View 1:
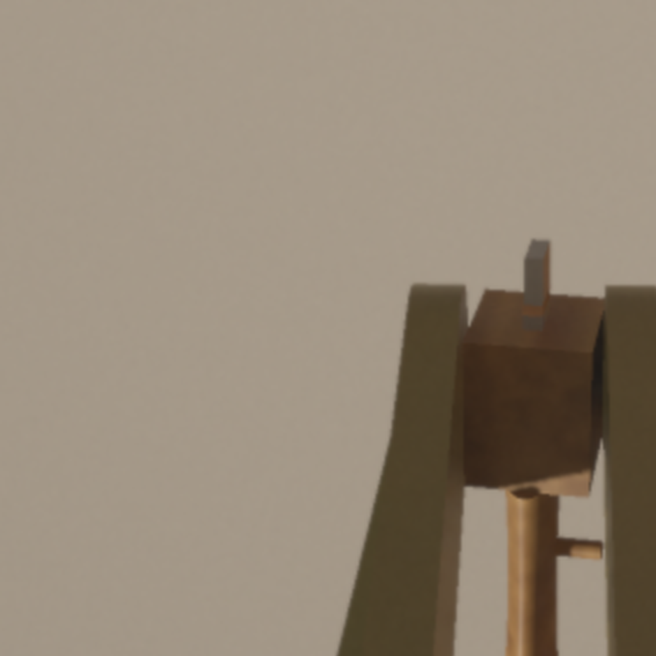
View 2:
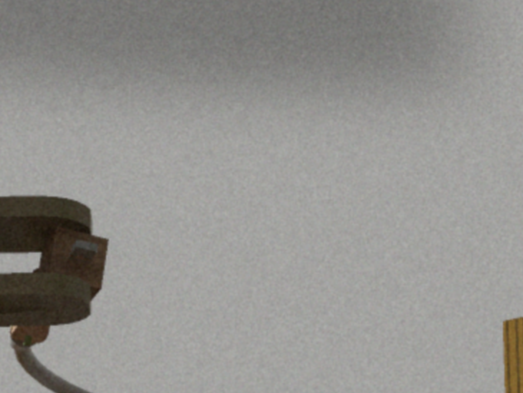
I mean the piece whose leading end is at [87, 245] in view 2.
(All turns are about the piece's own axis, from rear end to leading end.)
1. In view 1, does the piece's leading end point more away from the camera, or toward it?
Toward
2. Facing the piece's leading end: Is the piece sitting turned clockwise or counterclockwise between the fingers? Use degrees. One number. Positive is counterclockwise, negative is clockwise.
-7.3
